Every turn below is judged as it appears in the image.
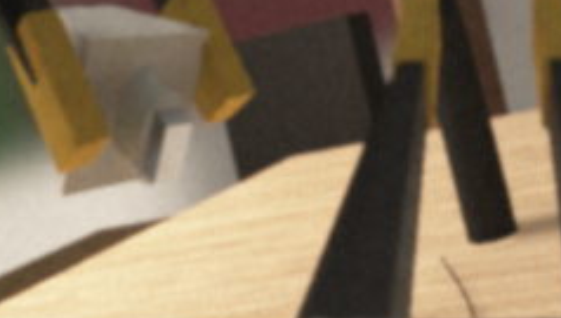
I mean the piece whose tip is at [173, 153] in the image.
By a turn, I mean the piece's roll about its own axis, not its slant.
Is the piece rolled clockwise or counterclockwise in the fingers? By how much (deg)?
7 degrees clockwise
